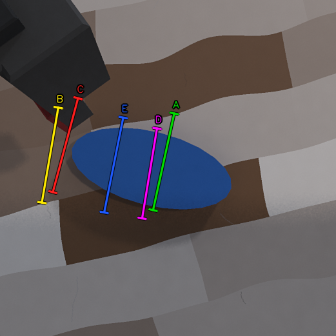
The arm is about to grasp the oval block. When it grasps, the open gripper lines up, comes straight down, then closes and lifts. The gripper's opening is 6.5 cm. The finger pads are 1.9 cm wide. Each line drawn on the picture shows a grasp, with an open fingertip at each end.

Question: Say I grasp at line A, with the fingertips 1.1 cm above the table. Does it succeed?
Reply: Yes.
